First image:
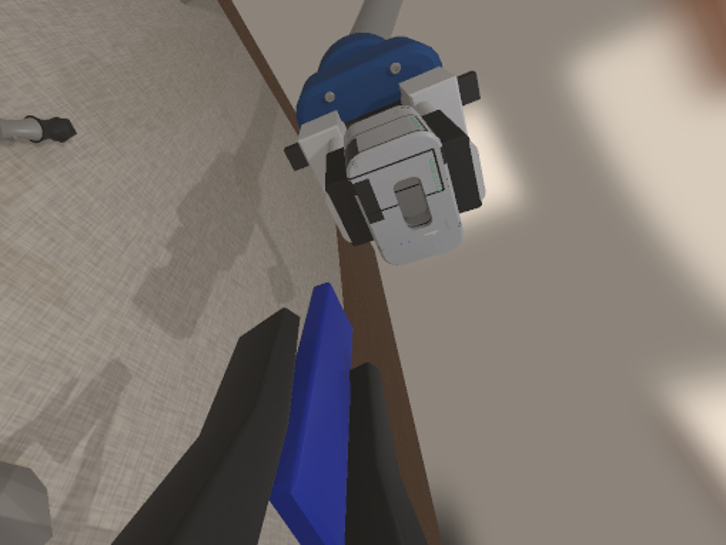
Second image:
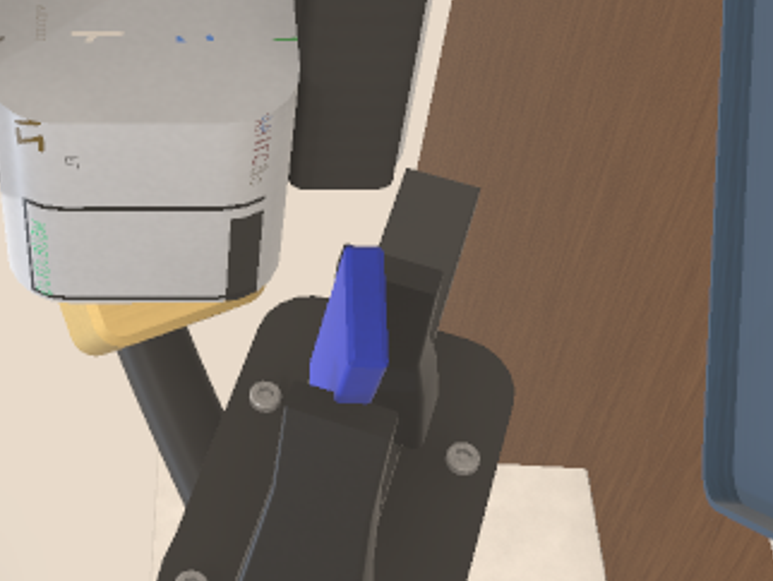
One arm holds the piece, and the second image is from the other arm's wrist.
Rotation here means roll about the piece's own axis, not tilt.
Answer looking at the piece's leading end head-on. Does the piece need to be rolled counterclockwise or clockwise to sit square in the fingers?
Clockwise
